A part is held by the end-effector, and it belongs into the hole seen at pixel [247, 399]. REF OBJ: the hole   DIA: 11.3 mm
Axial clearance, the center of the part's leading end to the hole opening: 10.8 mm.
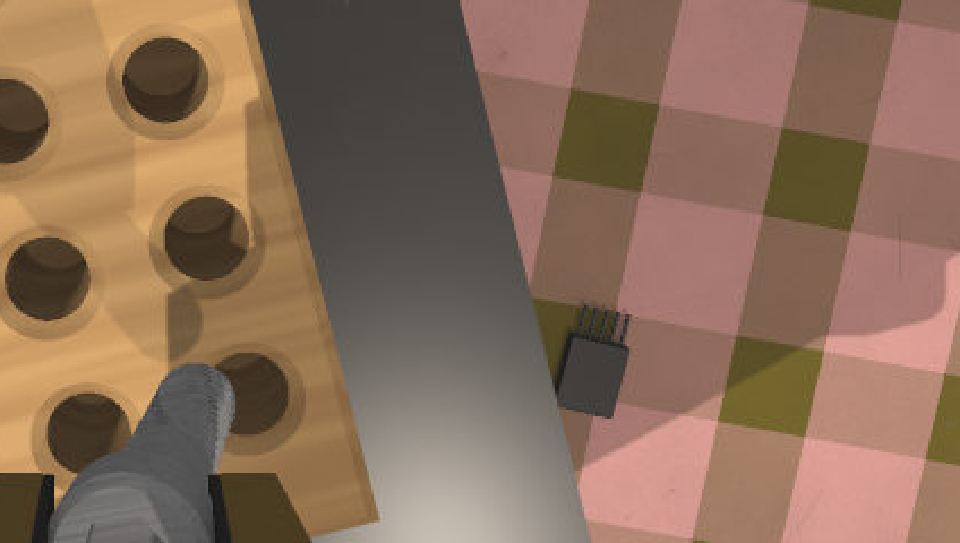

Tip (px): (197, 400)
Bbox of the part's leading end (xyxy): [158, 362, 235, 439]
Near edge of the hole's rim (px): (240, 358)
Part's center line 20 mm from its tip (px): (172, 455)
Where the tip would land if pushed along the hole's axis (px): (193, 371)
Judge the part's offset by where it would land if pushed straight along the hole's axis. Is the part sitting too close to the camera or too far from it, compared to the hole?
Too close
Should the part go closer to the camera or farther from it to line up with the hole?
Farther
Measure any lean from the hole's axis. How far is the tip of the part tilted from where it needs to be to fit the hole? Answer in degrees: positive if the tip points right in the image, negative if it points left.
+9.6°
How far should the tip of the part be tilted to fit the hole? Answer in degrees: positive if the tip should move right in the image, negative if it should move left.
-9.6°
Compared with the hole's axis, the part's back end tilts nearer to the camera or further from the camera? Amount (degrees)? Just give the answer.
4.6° nearer
